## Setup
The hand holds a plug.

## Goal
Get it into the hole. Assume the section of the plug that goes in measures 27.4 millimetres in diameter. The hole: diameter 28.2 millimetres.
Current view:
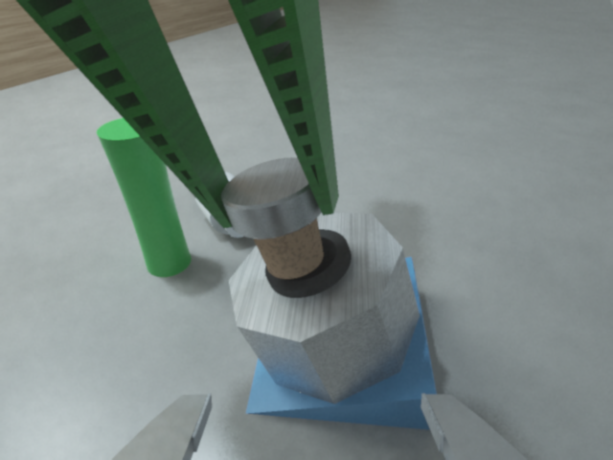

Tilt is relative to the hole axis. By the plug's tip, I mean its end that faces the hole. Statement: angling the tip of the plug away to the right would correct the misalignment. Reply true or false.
true
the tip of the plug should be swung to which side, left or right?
right
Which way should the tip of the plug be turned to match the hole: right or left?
Right
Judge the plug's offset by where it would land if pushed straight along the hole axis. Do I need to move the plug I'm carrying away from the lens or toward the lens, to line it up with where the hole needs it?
I need to move it away from the lens.
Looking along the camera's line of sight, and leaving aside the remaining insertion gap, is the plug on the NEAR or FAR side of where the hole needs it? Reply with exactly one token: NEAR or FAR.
NEAR
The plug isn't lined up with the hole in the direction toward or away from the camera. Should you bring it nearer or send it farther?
Farther
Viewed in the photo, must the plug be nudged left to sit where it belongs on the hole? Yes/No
No
